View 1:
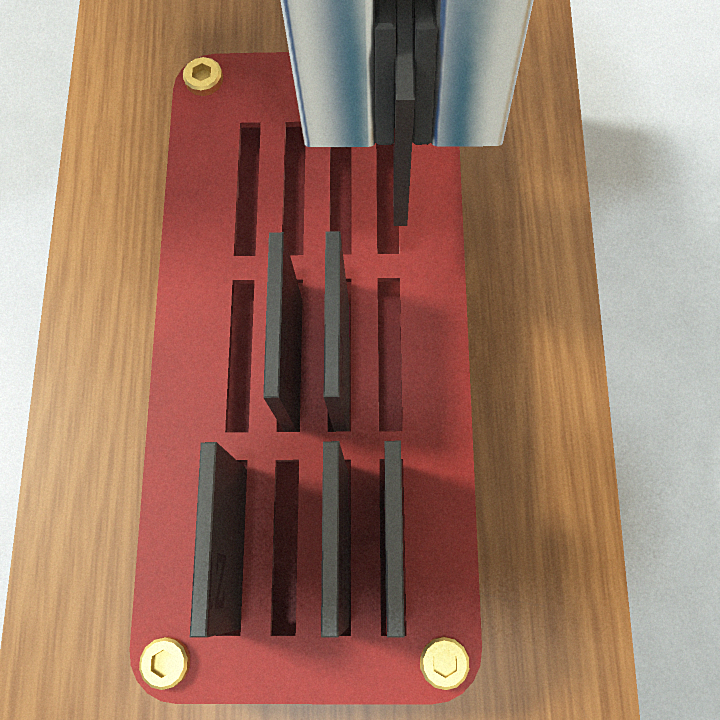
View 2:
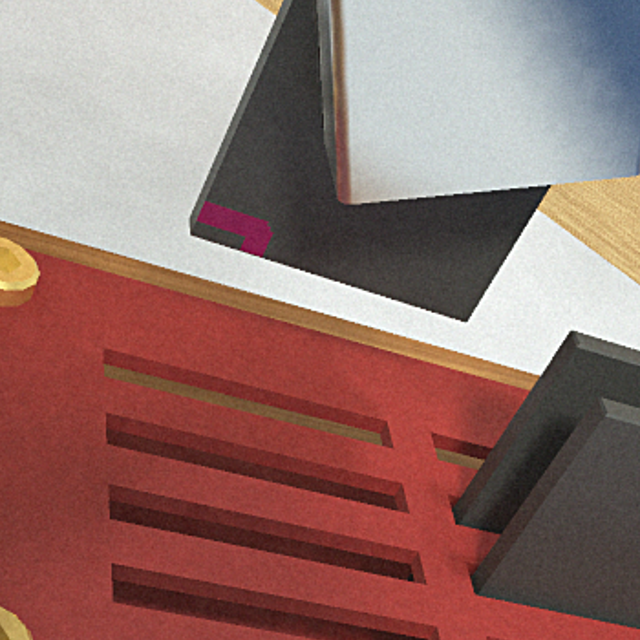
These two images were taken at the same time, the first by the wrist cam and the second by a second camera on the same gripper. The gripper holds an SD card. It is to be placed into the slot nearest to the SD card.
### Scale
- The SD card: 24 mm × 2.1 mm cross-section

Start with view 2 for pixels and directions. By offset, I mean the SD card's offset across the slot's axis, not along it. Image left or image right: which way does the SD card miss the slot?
Image right

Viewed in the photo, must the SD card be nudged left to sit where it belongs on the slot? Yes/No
Yes

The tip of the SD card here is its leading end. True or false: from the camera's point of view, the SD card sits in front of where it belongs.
False

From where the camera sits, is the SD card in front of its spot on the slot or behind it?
behind
